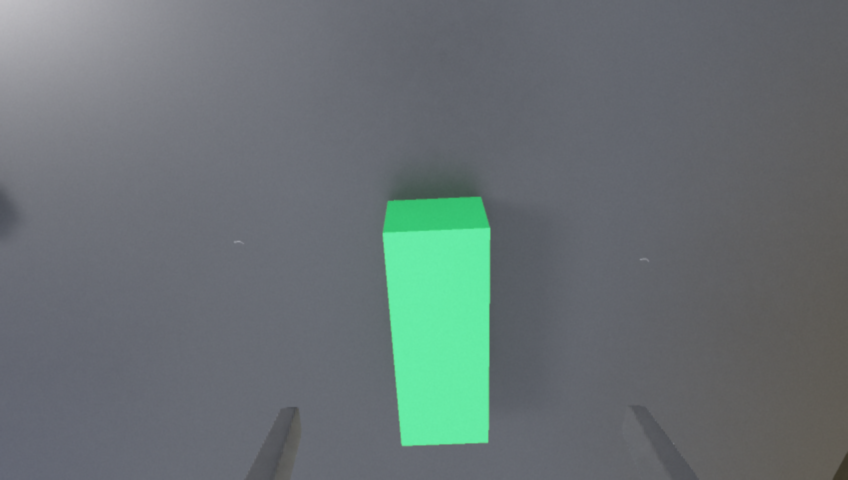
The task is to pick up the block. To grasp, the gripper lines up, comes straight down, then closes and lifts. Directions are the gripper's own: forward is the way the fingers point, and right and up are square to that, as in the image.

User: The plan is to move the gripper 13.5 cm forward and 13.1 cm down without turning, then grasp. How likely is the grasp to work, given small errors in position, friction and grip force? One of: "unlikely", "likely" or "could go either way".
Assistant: unlikely

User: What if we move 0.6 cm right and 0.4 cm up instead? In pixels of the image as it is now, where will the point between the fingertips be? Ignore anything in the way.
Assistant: (485, 404)

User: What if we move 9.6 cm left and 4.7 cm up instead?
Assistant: (20, 255)

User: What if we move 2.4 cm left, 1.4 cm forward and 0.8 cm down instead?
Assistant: (374, 403)

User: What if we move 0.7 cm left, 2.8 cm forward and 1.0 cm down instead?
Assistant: (432, 375)
